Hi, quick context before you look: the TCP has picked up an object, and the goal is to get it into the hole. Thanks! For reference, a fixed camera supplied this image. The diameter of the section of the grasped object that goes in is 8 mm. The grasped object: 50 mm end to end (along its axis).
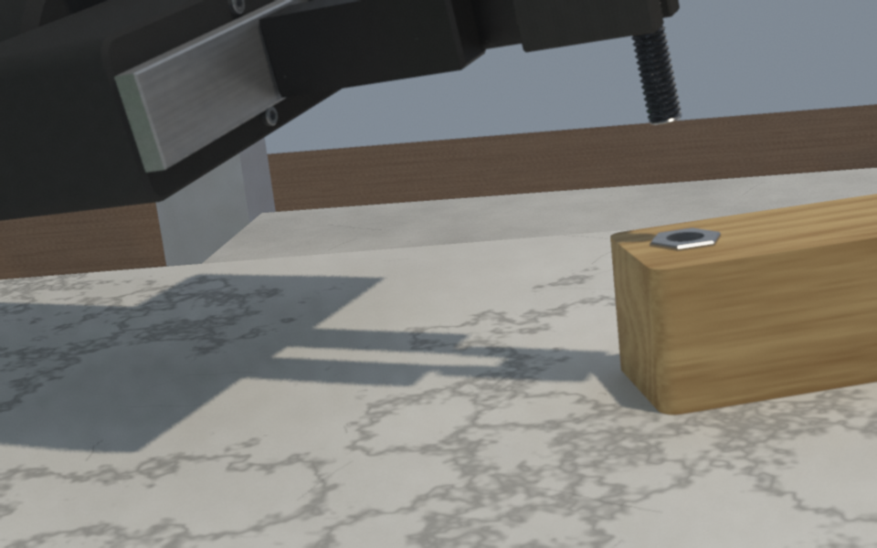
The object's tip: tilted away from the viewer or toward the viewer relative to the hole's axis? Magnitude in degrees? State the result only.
5 degrees away
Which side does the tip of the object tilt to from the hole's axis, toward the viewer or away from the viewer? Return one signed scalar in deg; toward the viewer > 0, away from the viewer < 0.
-5
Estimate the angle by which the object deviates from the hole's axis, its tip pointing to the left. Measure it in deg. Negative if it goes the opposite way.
-7
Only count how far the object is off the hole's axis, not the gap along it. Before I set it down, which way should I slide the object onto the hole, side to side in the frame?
Right
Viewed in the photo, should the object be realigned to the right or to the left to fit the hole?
Right
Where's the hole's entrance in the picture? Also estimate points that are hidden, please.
(685, 236)
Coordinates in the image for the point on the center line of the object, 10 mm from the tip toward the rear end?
(657, 77)
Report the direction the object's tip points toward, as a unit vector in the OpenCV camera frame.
[0.24, 0.91, 0.32]
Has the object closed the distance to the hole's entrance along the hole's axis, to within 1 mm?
No
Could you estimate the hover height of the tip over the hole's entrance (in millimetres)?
27.5
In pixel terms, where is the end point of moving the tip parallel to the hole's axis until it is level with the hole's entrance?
(673, 236)
